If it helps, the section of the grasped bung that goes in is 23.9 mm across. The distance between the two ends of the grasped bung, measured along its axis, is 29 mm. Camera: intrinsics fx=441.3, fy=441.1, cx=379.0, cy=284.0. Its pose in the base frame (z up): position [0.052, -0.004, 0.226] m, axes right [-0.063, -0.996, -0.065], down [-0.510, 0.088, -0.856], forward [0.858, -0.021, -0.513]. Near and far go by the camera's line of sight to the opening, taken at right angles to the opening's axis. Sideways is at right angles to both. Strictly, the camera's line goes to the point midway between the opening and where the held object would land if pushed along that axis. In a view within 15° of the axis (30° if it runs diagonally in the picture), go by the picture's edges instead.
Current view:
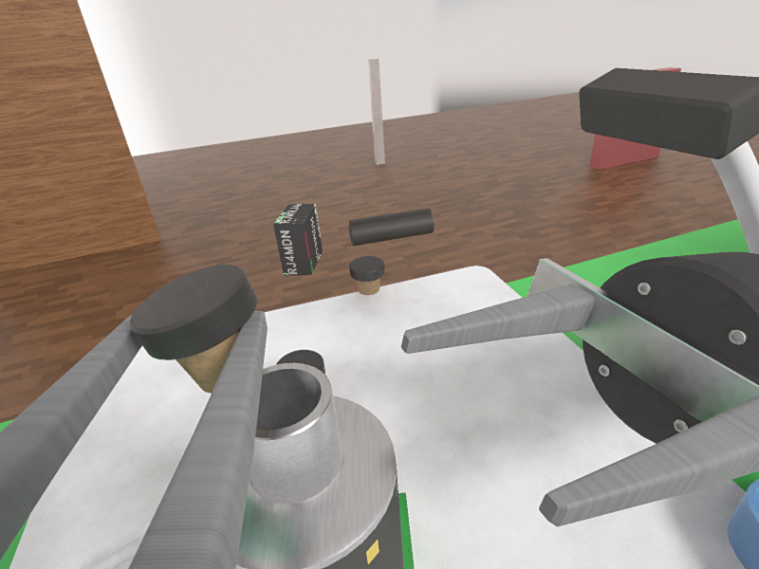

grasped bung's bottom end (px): (231,368)
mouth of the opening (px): (279,396)
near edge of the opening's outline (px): (289,426)
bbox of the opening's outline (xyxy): [237, 368, 321, 430]
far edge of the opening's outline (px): (271,371)
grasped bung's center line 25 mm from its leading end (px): (193,304)
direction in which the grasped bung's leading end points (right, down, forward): [0.28, 0.83, 0.49]
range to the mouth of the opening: 13.9 cm
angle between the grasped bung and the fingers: 90.5 degrees
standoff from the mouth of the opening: 0.0034 m
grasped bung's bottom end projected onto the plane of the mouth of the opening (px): (234,376)
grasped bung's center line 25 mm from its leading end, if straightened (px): (211,302)

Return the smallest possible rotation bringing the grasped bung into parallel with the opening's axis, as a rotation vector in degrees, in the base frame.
[12, -1, 0]

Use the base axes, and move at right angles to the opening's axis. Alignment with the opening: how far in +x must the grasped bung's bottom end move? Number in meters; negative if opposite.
-0.0108

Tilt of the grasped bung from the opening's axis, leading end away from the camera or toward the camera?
toward

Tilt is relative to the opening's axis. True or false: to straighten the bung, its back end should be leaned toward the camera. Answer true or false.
true

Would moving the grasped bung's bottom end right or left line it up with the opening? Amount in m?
right, 0.0112 m

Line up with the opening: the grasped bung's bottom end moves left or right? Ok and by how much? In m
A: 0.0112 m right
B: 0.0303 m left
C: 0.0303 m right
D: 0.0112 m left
A

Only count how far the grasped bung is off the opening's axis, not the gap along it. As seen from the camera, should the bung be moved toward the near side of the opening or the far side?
near

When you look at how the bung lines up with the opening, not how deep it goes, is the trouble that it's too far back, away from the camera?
Yes

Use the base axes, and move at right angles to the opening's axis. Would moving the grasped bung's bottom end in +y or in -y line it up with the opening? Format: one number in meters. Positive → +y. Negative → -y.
-0.0159

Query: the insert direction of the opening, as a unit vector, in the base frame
[0.00, 0.00, -1.00]

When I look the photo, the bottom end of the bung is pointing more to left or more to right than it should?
right

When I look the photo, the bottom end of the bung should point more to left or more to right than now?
left
